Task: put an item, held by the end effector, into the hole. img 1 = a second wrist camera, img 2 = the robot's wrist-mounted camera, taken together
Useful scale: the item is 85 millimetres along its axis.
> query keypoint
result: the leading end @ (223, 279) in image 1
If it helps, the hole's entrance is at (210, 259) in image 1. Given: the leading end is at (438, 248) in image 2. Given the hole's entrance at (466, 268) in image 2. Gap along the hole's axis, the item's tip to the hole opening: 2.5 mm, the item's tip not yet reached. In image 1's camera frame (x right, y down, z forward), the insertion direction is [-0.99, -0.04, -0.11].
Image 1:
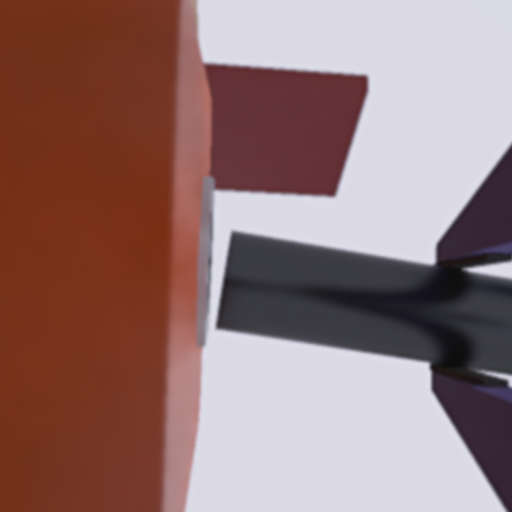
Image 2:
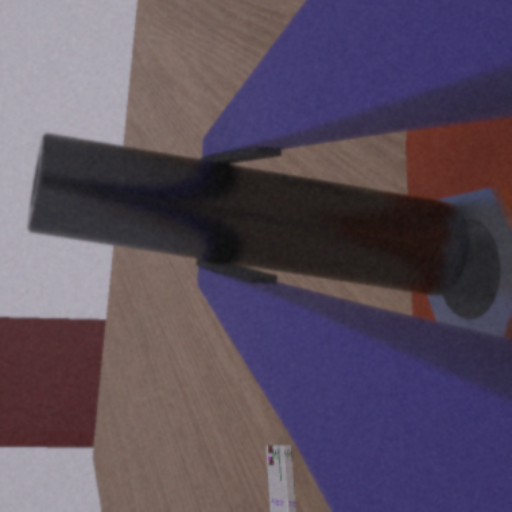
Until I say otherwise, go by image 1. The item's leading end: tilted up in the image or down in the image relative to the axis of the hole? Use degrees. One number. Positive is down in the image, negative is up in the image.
-7
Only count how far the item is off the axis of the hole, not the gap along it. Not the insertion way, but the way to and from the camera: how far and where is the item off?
5.5 mm too far from the camera
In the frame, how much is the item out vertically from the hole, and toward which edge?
3.7 mm, toward the bottom edge
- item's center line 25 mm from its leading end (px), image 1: (347, 300)
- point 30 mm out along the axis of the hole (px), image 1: (367, 266)
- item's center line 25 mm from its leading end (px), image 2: (324, 229)
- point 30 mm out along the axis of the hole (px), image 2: (323, 263)
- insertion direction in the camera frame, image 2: [0.99, 0.04, 0.11]
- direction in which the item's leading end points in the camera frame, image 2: [0.98, 0.16, 0.11]
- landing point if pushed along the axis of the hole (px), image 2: (450, 248)
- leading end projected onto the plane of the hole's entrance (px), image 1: (210, 279)
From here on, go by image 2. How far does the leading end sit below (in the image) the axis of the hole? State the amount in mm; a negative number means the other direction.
-3.8
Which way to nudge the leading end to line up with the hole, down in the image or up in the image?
down
